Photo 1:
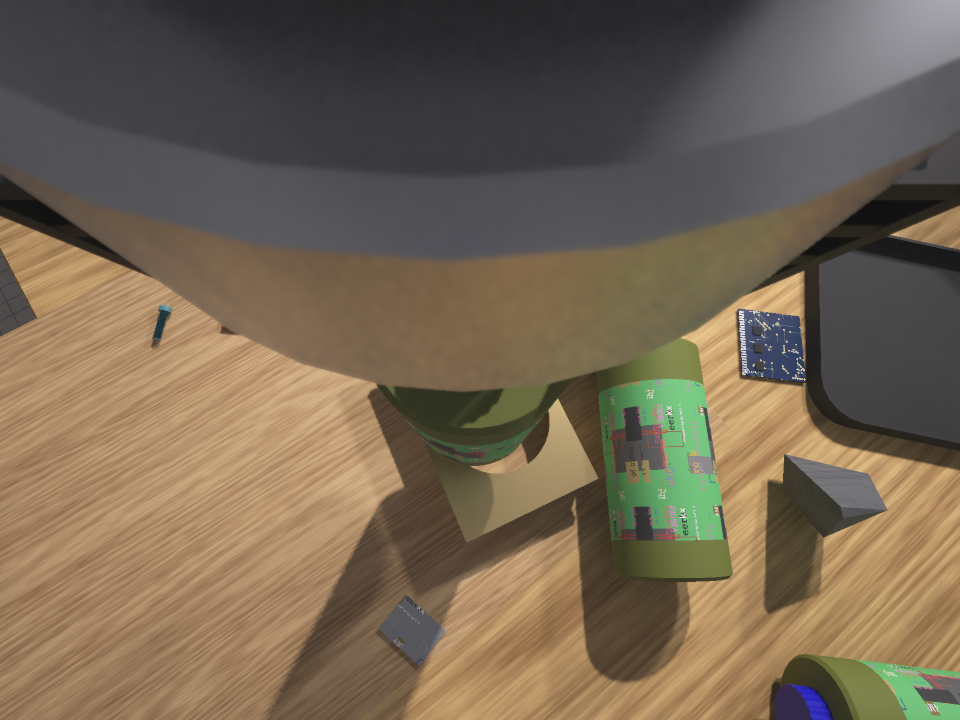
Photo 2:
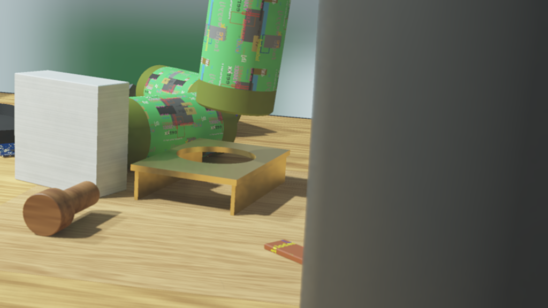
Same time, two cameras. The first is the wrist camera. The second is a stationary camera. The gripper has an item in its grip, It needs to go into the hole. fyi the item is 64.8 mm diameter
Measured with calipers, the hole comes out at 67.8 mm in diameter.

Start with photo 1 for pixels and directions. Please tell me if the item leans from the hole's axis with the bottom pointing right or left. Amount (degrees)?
right, 4°
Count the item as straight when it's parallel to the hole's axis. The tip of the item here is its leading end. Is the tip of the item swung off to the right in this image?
Yes.
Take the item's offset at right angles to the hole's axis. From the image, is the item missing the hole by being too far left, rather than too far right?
Yes
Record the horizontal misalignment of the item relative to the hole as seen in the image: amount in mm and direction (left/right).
17 mm left
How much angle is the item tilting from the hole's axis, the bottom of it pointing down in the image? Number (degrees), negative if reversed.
-3
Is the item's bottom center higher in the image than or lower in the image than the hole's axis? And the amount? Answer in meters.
lower, 0.002 m
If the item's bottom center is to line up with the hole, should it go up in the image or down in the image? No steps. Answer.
up
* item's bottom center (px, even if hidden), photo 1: (474, 405)
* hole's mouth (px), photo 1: (496, 418)
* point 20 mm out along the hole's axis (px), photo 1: (500, 411)
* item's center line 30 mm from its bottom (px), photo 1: (474, 395)
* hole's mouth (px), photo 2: (216, 154)
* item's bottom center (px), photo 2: (234, 107)
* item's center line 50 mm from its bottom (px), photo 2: (243, 47)
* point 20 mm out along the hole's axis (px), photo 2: (217, 131)
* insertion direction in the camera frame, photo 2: [-0.06, 0.98, 0.21]
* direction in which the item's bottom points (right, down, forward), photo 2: [-0.15, 0.96, 0.22]
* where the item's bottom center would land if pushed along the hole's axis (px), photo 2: (231, 158)
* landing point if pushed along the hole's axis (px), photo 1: (469, 421)
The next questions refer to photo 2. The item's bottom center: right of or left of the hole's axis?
right
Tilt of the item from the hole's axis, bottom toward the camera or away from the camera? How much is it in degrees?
away, 1°
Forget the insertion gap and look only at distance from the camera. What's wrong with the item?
Too close to the camera.
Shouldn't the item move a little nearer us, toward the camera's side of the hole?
No
